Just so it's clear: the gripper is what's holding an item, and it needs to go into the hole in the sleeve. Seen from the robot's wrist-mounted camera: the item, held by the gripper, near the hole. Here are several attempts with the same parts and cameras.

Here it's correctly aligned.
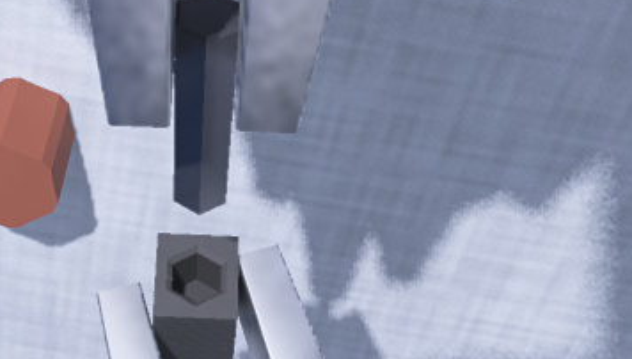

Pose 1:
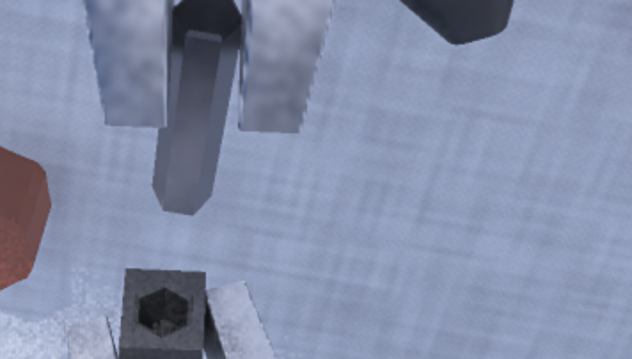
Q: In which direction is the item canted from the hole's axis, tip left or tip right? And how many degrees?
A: Left, 4°
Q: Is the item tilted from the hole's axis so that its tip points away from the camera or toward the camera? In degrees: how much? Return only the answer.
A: Away, 6°
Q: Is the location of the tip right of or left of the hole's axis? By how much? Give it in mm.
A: Right, 2.4 mm
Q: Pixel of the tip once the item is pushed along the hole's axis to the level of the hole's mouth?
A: (178, 309)

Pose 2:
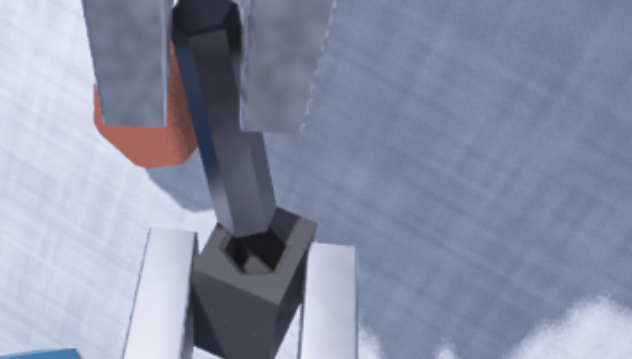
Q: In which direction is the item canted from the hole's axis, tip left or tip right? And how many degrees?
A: Right, 12°
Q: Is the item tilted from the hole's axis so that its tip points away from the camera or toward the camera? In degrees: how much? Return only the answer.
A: Toward, 4°
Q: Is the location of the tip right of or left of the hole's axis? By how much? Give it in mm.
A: Left, 1.7 mm
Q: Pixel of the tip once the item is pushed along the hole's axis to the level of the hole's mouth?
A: (244, 239)

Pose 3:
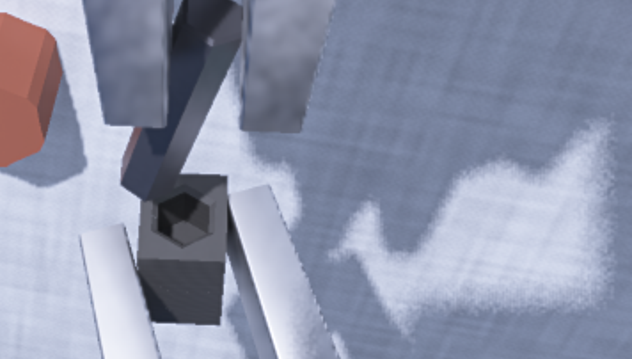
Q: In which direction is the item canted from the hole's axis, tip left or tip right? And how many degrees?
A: Left, 13°
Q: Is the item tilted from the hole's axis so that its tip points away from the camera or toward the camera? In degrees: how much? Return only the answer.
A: 0°
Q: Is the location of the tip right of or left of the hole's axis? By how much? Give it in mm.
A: Left, 5.4 mm
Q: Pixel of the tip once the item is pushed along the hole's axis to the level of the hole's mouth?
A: (147, 218)

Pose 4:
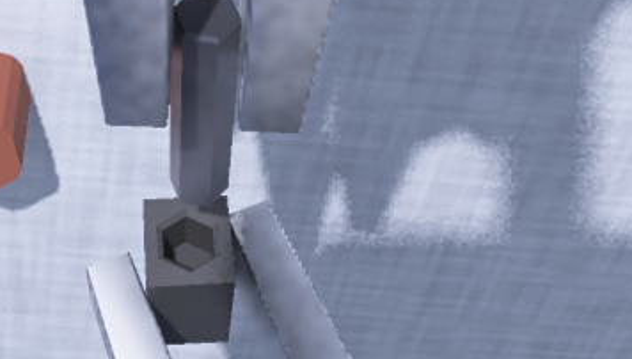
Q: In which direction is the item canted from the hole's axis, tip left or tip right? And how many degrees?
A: 0°
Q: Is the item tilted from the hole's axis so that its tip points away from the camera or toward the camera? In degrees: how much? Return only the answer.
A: Toward, 1°
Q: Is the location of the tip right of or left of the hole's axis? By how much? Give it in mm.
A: Right, 1.2 mm
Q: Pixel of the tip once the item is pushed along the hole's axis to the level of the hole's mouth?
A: (196, 232)
